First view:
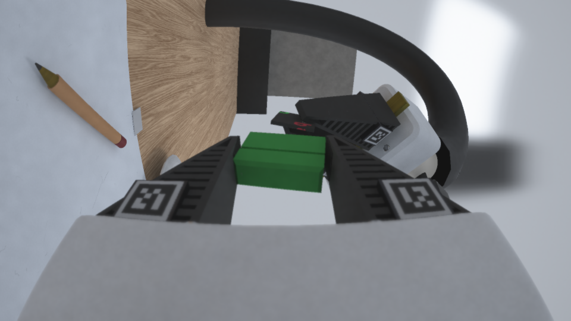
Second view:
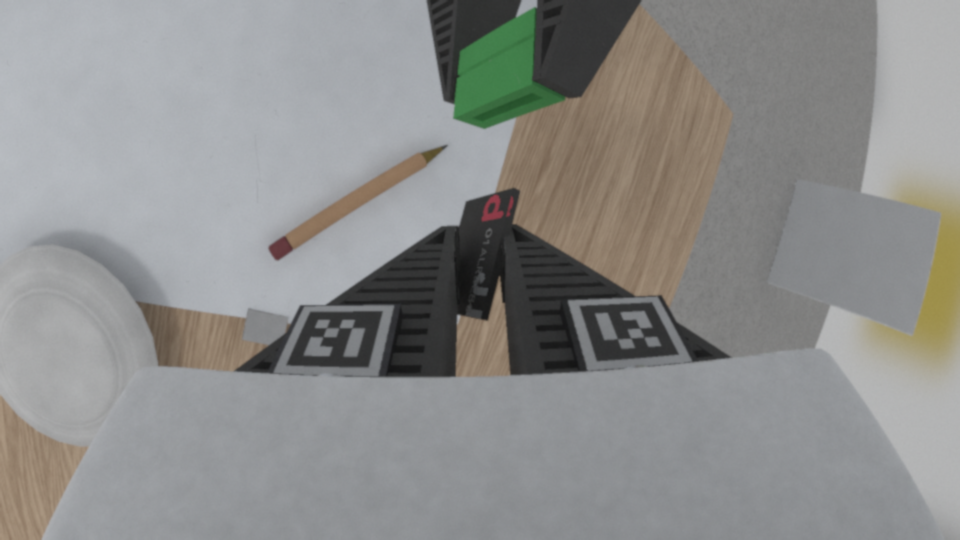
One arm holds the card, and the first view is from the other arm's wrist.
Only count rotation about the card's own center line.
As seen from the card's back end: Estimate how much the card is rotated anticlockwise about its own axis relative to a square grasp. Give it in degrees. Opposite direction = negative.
-31.3
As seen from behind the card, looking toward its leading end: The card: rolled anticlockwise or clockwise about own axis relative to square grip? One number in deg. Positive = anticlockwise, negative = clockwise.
-31.3
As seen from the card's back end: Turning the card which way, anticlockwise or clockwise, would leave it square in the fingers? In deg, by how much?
Anticlockwise, 31.3 degrees
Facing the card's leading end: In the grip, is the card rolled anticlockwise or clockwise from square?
Anticlockwise
